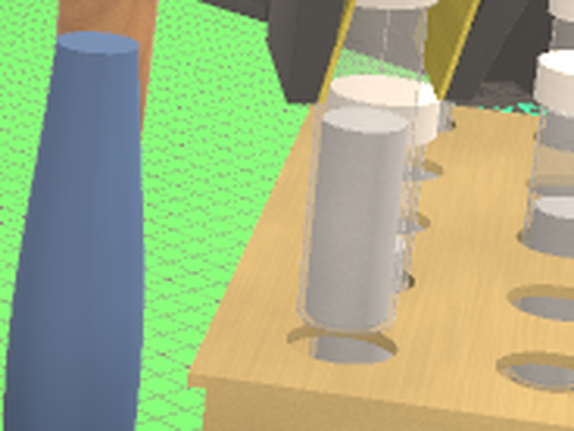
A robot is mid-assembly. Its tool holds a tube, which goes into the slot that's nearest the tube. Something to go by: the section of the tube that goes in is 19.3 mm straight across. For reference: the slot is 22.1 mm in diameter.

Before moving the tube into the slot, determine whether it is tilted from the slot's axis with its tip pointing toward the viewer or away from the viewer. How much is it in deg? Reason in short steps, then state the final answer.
If it were straight, the tube would be seen about 70° from end-on
It's seen about 69° from end-on
Its rear end leans 70 - 69 = 1° toward the viewer, so its tip points away from the viewer
So: Away, 1°
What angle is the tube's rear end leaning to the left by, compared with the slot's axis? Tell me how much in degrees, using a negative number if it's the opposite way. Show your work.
Tip at (345, 319)
50 mm back along its center line: (369, 72)
If it were straight, that would be at (374, 72)
The difference has a component of 4.5 px to the left
At about 5.33 px/mm, that's 4.5 / 5.33 = 0.8 mm
Its rear end leans asin(0.8 / 50) = 1° that way, so its tip points to the right
So: 1
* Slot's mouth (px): (341, 343)
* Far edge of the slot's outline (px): (344, 324)
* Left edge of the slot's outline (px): (286, 337)
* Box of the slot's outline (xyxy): [286, 323, 397, 364]
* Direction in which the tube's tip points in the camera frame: [-0.05, 0.92, 0.38]
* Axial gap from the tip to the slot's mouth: 6.4 mm
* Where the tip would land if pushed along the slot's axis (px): (342, 350)
